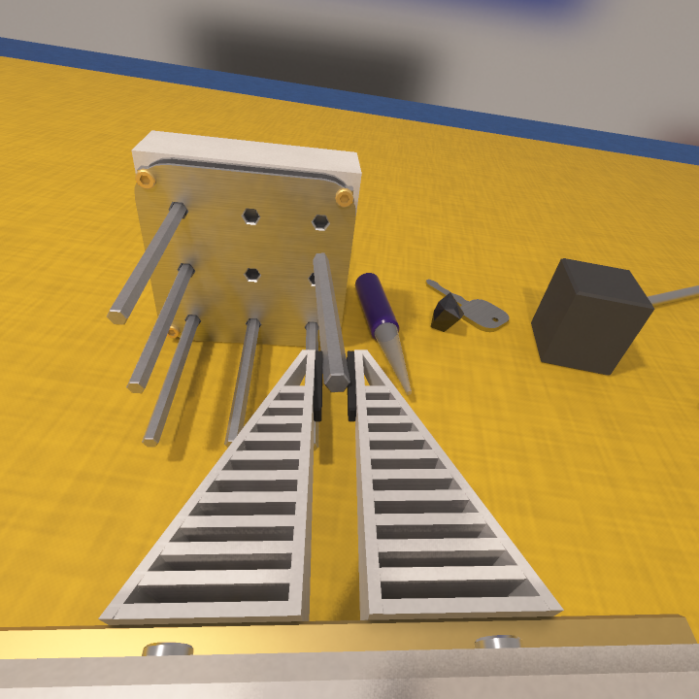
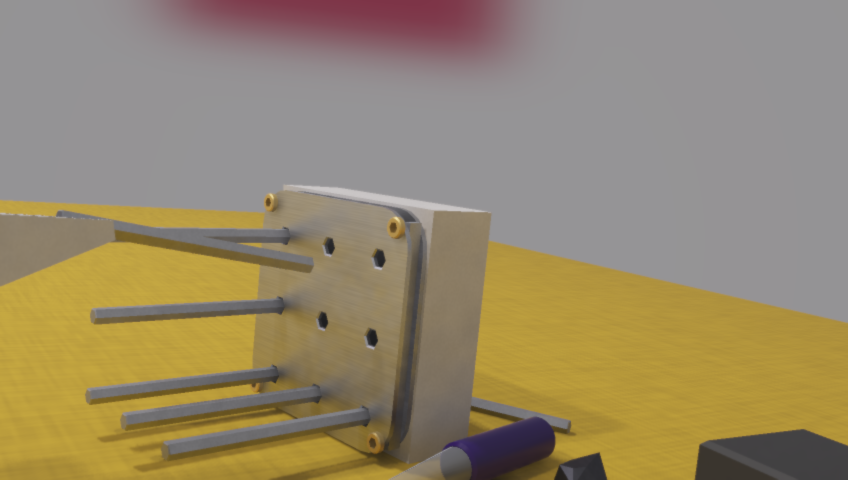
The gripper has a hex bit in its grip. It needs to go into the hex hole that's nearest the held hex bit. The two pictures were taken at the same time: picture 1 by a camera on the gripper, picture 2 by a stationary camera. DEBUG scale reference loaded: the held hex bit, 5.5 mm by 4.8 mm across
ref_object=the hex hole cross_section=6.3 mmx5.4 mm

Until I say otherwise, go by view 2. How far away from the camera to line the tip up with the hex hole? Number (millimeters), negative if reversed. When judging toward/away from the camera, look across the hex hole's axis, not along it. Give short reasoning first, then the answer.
View 2: tip at (309, 265), hex hole at (378, 259)
View 1: tip at (320, 259), hex hole at (320, 222)
Let g be the gap along the axis, d the offset away from view 2's camera, and s the offset downward in view 2
s ≈ 1.5 mm
In view 2 it looks 20.7 mm out along the axis: 0.77 g + 0.64 d = 20.7
In view 1 it looks -0.3 mm across the axis (right is positive): -1.0 d + 0.07 s = -0.3
Solving: g = 26.5 mm, d = 0.4 mm
=> -0.4

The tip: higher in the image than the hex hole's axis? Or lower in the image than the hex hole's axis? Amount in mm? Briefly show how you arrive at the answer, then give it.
Tip at (309, 265), hex hole at (378, 259)
Gap along the axis ≈ 26.6 mm
Pushed straight in, it lands at (377, 263)
Its miss has a component of 4.7 px down in the image
Scale that way ≈ 3.12 px/mm
Offset = 4.7 / 3.12 = 1.5 mm
=> 1.5 mm lower

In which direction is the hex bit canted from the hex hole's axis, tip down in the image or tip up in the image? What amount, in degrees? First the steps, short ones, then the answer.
Tip at (309, 265)
50 mm back along its center line: (157, 237)
If it were straight, that would be at (150, 268)
The difference has a component of 30.8 px up in the image
At about 3.87 px/mm, that's 30.8 / 3.87 = 8.0 mm
Its tail end leans asin(8.0 / 50) = 9° that way, so its tip points down in the image
=> 9 degrees down

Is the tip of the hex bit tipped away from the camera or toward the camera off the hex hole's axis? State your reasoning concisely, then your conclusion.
If it were straight, the hex bit would be seen about 55° from end-on
It's seen about 52° from end-on
Its tail end leans 55 - 52 = 3° toward the camera, so its tip points away from the camera
=> away

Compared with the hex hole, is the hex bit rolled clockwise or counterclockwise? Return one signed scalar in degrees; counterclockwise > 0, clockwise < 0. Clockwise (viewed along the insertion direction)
6
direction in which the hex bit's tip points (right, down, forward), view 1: [-0.10, -0.51, 0.85]
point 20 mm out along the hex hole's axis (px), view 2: (327, 259)
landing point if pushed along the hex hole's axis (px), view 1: (320, 226)

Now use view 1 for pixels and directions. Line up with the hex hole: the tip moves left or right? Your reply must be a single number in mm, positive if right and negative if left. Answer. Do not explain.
0.3

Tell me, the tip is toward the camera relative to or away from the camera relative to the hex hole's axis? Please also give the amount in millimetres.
1.5 mm away

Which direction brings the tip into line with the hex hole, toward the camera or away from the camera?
toward
